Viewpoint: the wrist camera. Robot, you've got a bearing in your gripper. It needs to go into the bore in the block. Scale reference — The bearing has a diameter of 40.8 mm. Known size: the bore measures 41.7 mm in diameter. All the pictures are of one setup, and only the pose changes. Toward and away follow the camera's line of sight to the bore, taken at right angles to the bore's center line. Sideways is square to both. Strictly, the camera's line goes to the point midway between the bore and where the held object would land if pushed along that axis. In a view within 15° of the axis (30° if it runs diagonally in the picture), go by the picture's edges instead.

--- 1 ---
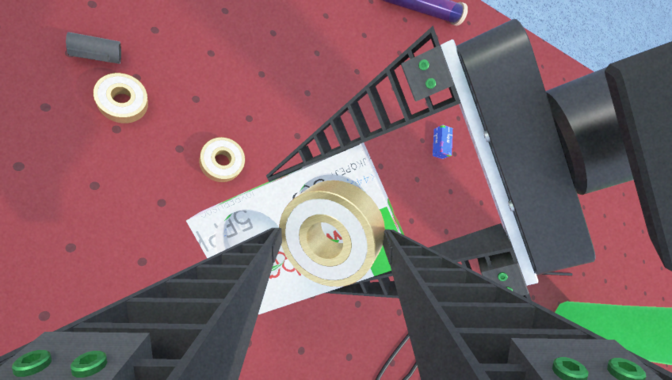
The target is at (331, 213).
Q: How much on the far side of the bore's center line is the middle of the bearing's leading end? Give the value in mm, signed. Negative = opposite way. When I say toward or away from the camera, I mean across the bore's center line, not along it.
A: -9.4
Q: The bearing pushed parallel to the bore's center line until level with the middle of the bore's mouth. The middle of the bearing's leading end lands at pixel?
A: (348, 203)

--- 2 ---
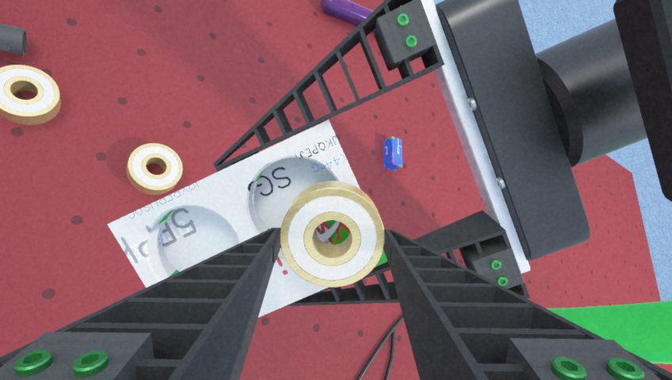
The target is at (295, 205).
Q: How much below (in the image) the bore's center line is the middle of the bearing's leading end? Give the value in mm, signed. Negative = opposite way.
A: 8.7
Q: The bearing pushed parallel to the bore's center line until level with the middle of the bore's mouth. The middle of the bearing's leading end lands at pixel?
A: (332, 224)

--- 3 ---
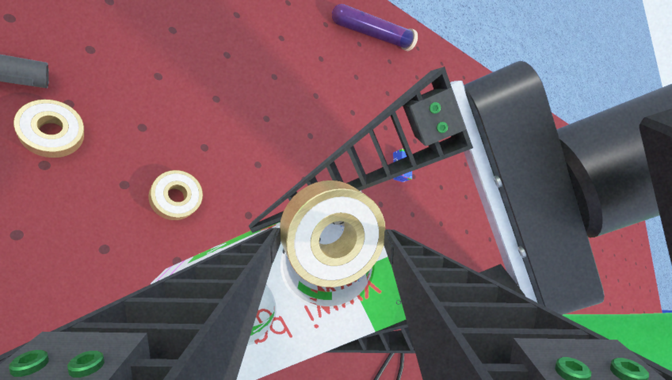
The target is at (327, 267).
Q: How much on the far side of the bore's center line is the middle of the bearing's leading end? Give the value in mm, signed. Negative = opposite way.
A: -22.3
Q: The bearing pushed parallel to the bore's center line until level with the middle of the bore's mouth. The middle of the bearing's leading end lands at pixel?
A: (327, 221)

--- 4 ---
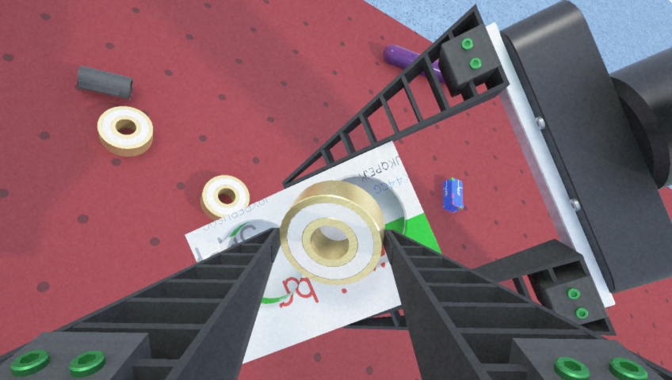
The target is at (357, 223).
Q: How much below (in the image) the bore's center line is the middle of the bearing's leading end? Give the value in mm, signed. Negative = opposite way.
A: -0.3
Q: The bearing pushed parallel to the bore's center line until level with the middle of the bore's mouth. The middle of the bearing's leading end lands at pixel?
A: (339, 222)

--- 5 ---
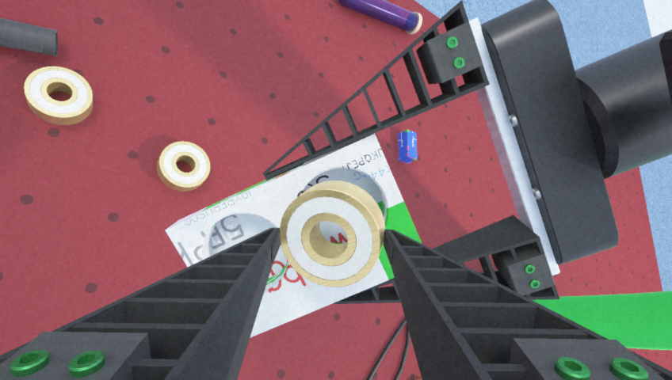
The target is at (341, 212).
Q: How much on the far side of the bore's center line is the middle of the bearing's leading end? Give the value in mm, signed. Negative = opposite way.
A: 1.8
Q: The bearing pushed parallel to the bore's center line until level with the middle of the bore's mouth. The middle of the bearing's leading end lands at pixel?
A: (336, 216)

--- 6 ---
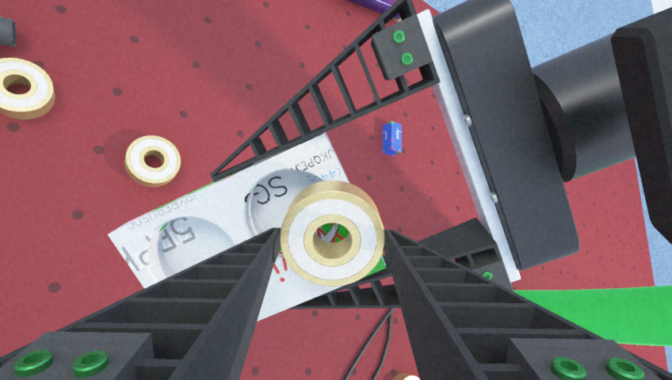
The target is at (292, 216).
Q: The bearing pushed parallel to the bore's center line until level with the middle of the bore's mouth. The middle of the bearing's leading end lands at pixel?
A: (332, 221)

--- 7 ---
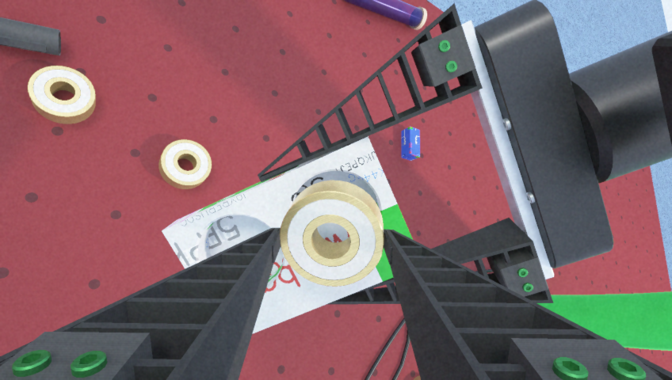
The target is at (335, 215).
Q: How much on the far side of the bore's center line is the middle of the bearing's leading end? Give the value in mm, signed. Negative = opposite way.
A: 0.0
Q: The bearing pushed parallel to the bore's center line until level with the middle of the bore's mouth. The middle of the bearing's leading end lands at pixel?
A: (335, 215)

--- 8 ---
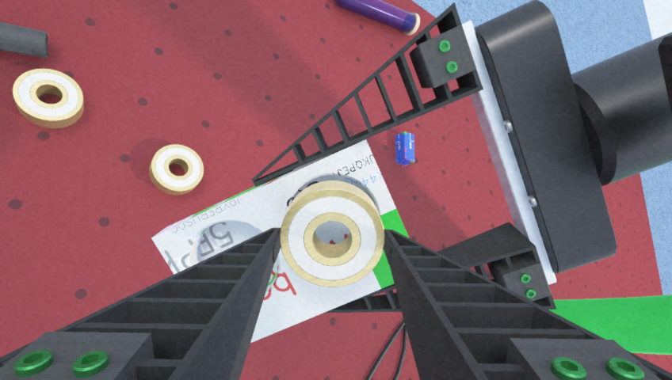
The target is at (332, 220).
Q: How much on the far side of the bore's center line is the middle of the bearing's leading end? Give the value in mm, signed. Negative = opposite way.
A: 0.0
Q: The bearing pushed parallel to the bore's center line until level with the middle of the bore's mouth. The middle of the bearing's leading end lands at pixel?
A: (332, 220)
